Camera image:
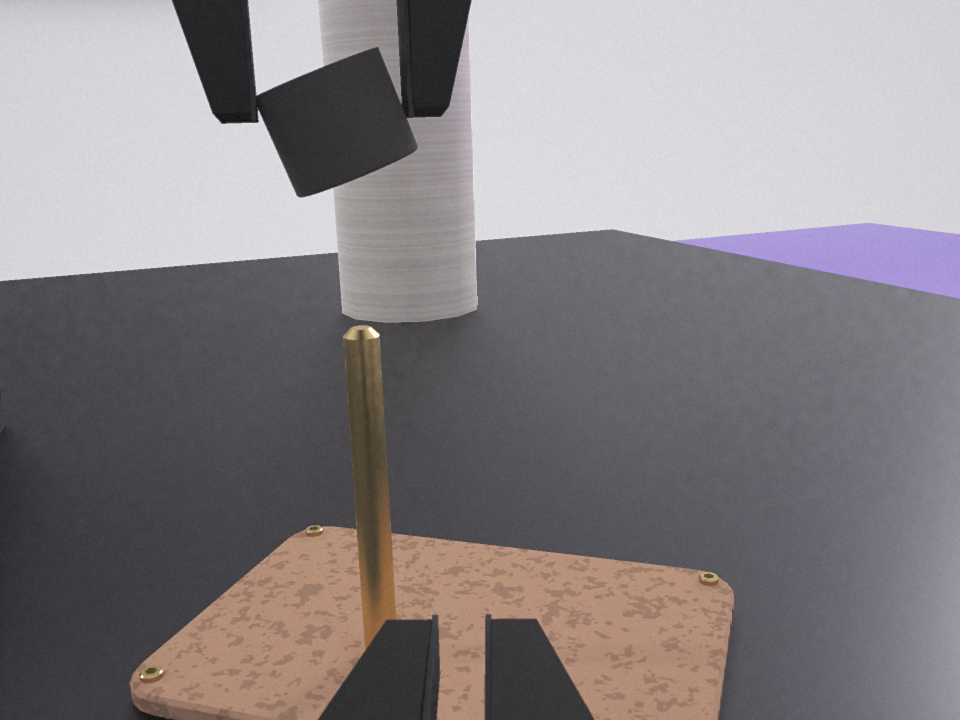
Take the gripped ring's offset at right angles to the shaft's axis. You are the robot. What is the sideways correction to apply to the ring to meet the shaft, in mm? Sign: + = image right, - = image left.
-1.2 mm
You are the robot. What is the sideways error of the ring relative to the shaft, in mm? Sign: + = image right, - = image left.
+1.2 mm
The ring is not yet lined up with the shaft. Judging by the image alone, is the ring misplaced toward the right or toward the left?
Toward the right
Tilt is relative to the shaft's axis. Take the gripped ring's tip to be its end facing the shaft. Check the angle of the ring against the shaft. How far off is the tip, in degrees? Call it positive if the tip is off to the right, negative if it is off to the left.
+20°
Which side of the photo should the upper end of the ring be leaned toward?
The right.
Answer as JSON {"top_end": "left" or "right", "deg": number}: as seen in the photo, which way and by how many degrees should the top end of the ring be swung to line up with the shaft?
{"top_end": "right", "deg": 20}
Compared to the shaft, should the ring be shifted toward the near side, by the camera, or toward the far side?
Toward the far side, 8.9 mm.
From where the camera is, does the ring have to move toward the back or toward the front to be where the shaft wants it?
back
